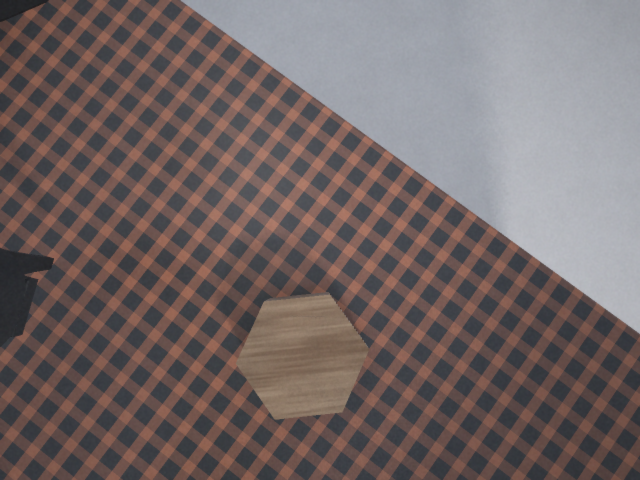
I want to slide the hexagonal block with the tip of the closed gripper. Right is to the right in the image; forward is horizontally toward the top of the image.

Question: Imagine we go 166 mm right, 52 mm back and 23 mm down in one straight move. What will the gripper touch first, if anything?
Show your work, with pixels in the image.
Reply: Path of the gripper's tip: (49, 262) to (299, 336)
Height above the table: 30 mm to 7 mm
After 140 mm, a finger hits the hexagonal block at (247, 338).
Answer: The hexagonal block
